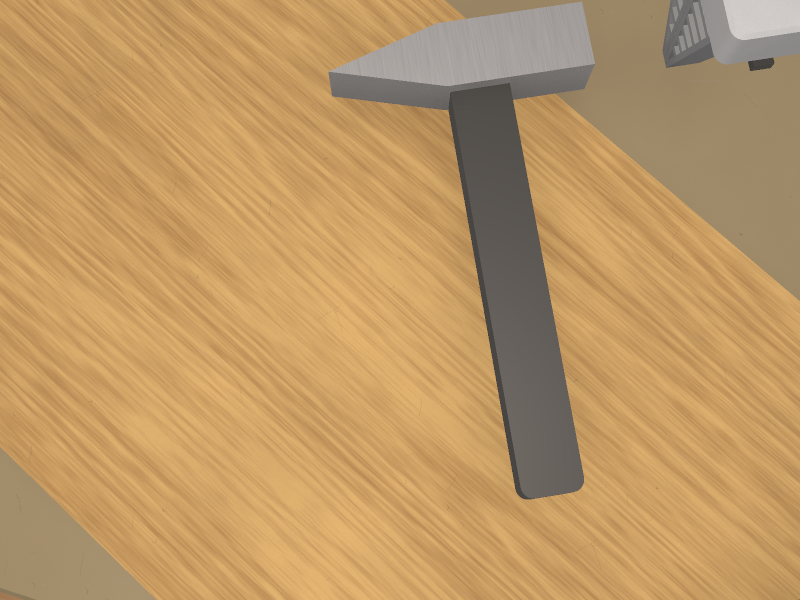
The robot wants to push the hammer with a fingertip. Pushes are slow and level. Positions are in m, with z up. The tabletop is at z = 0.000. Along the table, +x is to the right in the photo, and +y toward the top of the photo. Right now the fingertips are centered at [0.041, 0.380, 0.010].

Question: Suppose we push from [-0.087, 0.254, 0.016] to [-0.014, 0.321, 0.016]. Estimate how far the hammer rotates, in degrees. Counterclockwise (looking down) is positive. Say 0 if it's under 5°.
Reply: 45
